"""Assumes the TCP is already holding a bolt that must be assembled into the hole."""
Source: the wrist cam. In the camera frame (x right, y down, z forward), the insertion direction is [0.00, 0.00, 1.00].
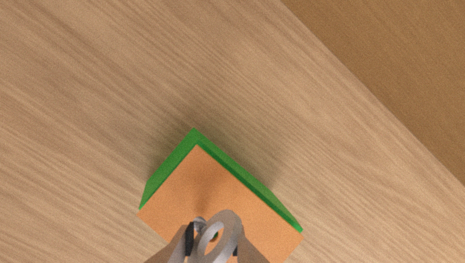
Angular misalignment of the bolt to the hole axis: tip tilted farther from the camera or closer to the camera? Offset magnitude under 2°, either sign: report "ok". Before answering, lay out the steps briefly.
Tip at (198, 222)
30 mm back along its center line: (213, 240)
If it were straight, that would be at (190, 243)
The difference has a component of 7.2 px closer to the camera
At about 2.05 px/mm, that's 7.2 / 2.05 = 3.5 mm
Its tail end leans asin(3.5 / 30) = 7° that way, so its tip points farther from the camera
Final answer: Farther
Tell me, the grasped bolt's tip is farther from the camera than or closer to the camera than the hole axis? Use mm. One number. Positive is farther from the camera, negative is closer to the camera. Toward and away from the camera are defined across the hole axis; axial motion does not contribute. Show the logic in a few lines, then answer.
Tip at (198, 222), hole at (210, 234)
Gap along the axis ≈ 6.3 mm
Pushed straight in, it lands at (199, 219)
Its miss has a component of 11.4 px closer to the camera
Scale that way ≈ 1.62 px/mm
Offset = 11.4 / 1.62 = 7.0 mm
Final answer: -7.0
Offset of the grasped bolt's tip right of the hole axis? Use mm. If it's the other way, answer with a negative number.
-9.2
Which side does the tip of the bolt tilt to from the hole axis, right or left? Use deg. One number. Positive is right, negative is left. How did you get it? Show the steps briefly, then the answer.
Tip at (198, 222)
30 mm back along its center line: (213, 240)
If it were straight, that would be at (190, 243)
The difference has a component of 21.2 px right
At about 2.05 px/mm, that's 21.2 / 2.05 = 10.3 mm
Its tail end leans asin(10.3 / 30) = 20° that way, so its tip points left
Final answer: -20
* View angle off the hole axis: 21°
